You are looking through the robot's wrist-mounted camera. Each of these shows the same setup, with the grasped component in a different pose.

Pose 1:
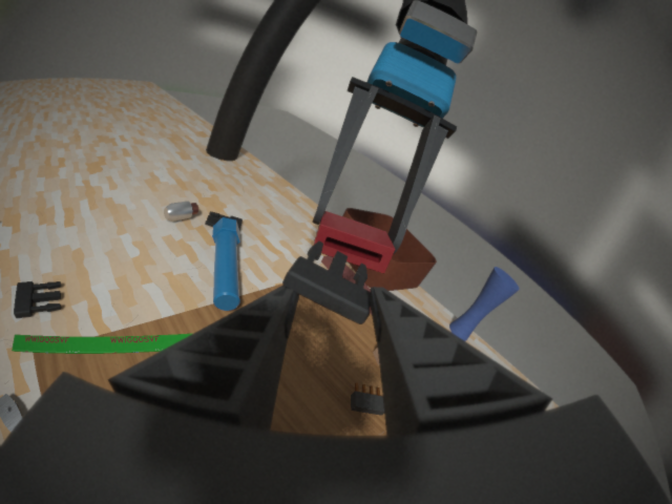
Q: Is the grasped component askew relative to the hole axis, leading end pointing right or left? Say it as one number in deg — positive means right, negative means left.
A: 7
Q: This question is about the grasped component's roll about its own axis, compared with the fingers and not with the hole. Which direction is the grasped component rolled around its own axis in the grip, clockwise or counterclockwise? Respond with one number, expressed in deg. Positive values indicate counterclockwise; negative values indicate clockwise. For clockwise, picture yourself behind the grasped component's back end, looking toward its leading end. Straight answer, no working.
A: -24
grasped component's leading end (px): (340, 256)
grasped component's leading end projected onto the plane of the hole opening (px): (340, 253)
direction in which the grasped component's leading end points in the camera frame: [0.14, -0.33, 0.93]

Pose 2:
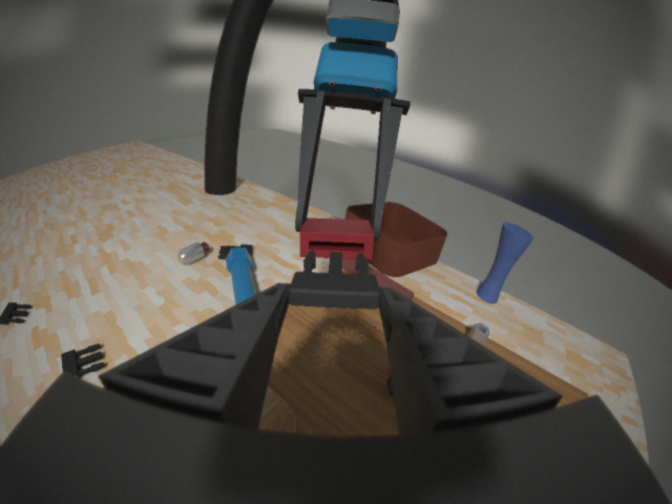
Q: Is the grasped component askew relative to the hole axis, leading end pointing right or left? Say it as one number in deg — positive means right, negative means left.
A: 0
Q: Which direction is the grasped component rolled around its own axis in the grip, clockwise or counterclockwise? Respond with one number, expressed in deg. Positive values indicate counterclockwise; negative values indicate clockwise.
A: 0
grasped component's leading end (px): (336, 255)
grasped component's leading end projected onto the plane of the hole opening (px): (336, 246)
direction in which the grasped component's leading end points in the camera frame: [0.02, -0.35, 0.94]

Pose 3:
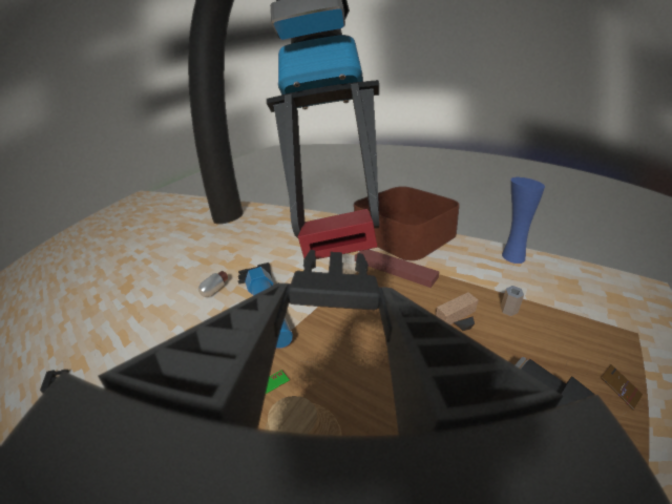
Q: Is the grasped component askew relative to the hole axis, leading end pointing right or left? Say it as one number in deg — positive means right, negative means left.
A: 0
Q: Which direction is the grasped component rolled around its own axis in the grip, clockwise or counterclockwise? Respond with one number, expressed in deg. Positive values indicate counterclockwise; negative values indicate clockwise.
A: -2
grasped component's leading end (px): (336, 255)
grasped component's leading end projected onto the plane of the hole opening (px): (336, 248)
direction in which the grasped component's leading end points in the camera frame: [0.02, -0.35, 0.94]

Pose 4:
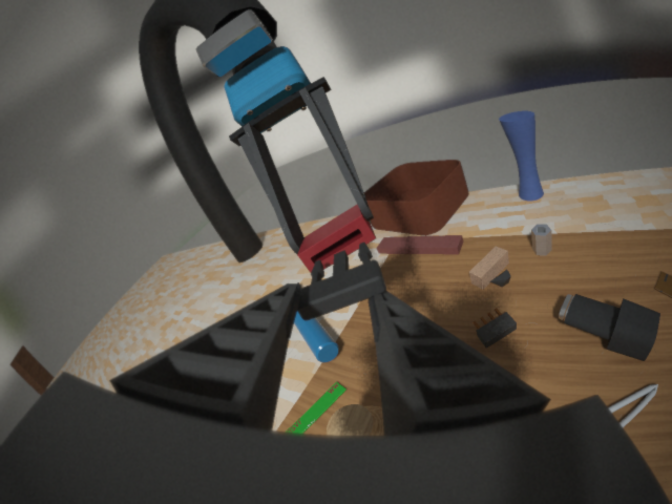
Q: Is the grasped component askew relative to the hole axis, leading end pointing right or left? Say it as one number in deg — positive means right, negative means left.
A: 0
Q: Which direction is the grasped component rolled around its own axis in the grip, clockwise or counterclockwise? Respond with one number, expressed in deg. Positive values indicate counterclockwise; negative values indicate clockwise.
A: 26
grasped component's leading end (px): (341, 255)
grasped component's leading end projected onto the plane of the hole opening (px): (341, 249)
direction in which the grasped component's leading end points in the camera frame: [0.02, -0.36, 0.93]

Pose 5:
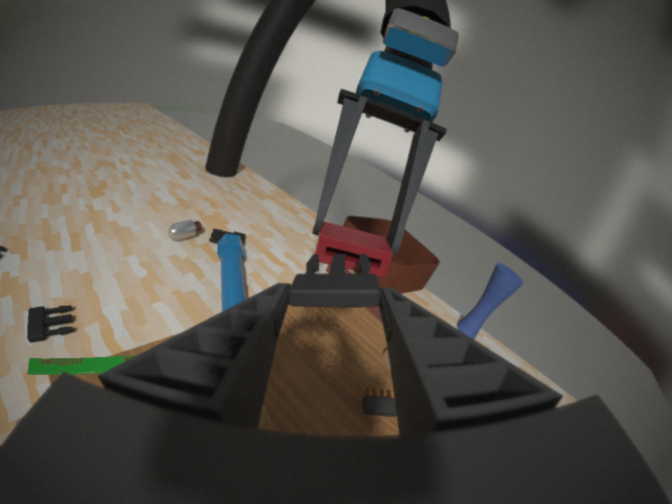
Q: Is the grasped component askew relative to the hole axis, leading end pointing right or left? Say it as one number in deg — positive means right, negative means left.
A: 3
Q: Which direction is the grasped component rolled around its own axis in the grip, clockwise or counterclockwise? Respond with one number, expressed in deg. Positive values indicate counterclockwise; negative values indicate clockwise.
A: 4
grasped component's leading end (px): (339, 257)
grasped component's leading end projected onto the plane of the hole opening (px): (339, 253)
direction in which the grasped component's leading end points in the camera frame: [0.06, -0.32, 0.95]

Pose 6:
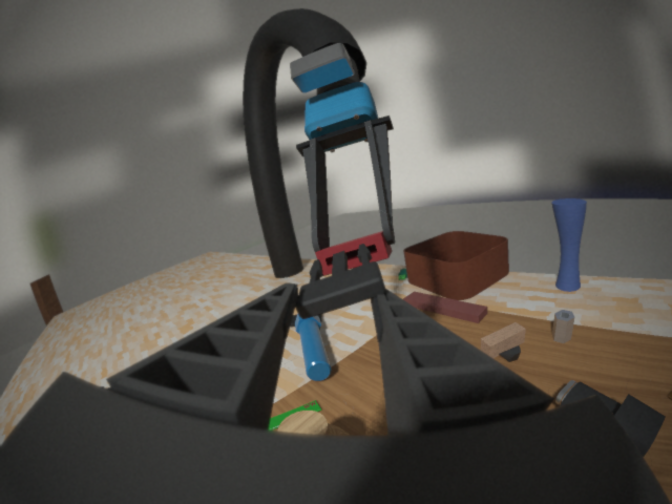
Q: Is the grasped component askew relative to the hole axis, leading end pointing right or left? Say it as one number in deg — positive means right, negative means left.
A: -14
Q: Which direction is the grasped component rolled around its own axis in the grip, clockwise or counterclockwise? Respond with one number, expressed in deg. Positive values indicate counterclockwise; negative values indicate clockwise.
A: 23
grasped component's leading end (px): (340, 255)
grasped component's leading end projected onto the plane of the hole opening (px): (348, 250)
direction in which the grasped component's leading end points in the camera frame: [0.02, -0.35, 0.94]

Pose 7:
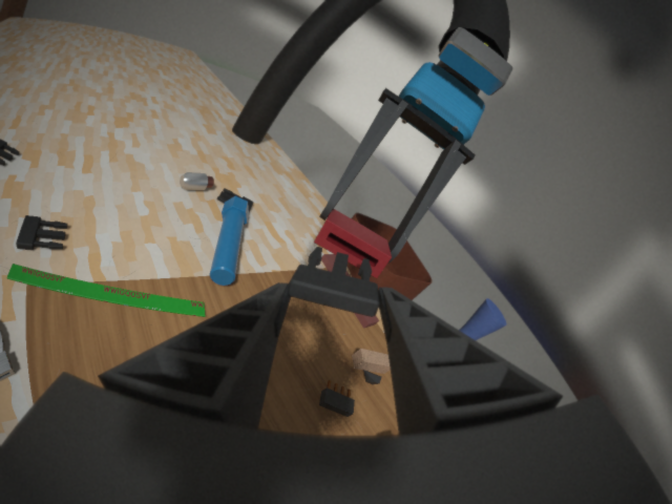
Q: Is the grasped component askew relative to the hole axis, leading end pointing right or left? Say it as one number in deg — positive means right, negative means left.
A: 0
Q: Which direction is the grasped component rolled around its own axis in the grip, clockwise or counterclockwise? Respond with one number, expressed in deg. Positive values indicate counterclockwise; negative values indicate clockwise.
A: -11
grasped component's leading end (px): (341, 256)
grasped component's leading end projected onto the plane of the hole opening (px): (343, 249)
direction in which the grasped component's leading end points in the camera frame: [0.09, -0.33, 0.94]

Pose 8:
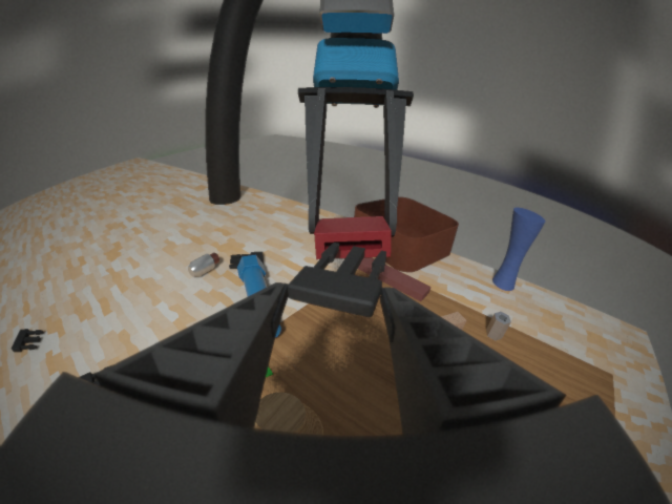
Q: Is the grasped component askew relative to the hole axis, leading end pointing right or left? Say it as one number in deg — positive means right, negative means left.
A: 19
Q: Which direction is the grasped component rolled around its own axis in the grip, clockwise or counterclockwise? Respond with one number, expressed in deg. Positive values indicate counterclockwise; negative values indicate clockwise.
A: 1
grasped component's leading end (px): (359, 250)
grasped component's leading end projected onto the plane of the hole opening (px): (358, 243)
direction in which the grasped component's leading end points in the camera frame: [0.33, -0.42, 0.85]
